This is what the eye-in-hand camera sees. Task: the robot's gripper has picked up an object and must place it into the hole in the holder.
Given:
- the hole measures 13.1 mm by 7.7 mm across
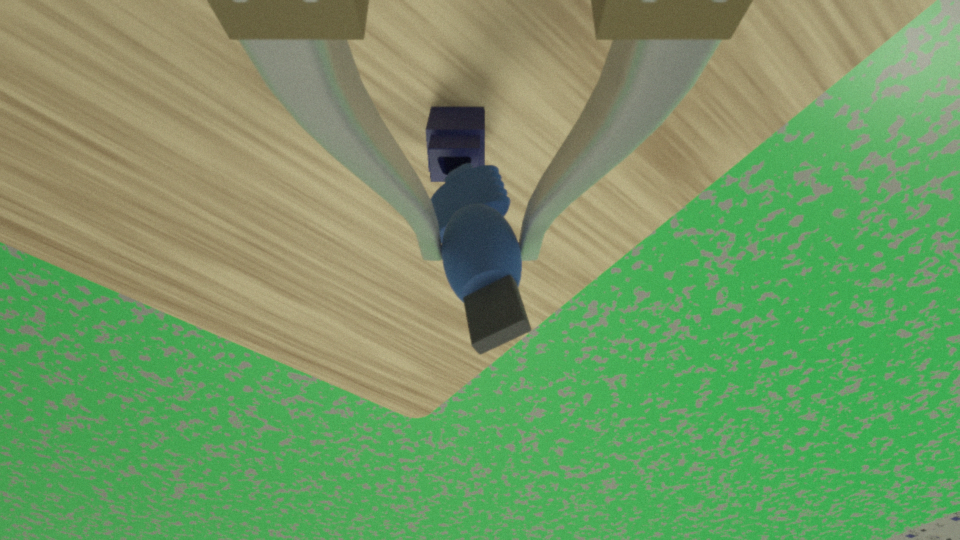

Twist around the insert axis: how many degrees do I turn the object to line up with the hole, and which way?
28°, clockwise

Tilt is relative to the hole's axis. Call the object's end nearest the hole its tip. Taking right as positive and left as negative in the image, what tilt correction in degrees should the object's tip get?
9°

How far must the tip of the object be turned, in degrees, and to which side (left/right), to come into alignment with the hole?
9 degrees, right

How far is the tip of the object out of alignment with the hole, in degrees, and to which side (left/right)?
9 degrees, left

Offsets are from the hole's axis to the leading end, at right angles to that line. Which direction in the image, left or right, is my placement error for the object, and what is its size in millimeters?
Right, 2.2 mm
